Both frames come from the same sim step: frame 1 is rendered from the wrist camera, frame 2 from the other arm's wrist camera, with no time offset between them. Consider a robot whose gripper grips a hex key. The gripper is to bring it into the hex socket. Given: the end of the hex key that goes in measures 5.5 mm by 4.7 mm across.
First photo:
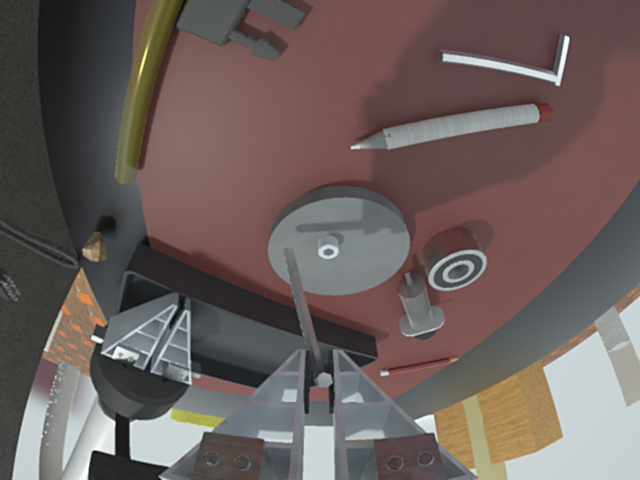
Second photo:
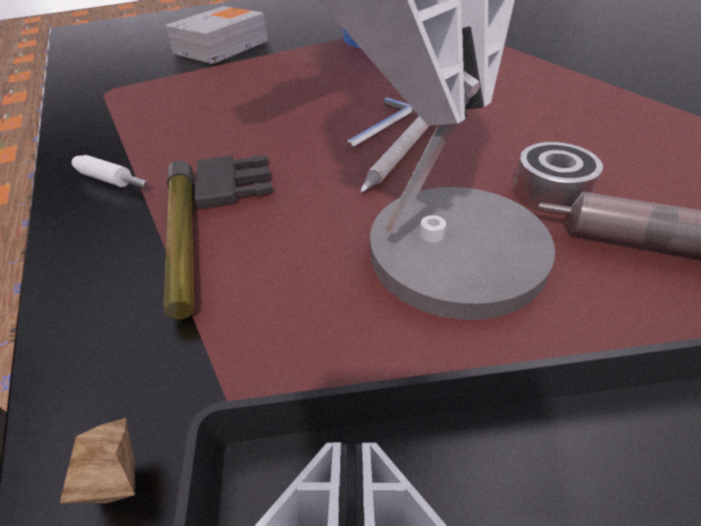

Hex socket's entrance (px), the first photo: (328, 252)
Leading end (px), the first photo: (287, 249)
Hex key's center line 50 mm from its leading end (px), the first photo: (314, 355)
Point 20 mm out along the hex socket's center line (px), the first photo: (330, 285)
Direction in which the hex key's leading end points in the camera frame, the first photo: [-0.25, -0.86, 0.45]
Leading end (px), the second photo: (391, 229)
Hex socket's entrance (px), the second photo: (433, 222)
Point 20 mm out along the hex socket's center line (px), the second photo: (437, 181)
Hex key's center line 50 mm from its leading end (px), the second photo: (450, 118)
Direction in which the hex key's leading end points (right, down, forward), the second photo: [-0.32, 0.66, 0.68]
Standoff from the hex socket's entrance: 3.7 mm
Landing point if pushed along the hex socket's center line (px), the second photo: (390, 237)
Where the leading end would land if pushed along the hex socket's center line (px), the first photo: (288, 243)
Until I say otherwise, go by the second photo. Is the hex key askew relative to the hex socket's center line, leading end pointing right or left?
Left
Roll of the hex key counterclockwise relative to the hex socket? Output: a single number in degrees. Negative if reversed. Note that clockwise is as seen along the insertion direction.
-7
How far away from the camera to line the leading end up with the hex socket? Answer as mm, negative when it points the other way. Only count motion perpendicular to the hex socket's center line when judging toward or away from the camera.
+11.4
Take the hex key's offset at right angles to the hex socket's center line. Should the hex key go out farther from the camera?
Yes
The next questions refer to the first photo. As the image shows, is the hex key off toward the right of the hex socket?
No
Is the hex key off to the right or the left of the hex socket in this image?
The left
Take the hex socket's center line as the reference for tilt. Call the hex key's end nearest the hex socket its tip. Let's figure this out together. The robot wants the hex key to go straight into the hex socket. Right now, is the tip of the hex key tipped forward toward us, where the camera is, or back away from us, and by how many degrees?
Forward toward us, 17 degrees.
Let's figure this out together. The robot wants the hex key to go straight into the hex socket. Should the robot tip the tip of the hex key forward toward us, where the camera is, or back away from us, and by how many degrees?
Back away from us, 17 degrees.
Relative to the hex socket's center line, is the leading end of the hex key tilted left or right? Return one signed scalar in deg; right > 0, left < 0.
-13
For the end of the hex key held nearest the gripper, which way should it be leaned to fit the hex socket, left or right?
left
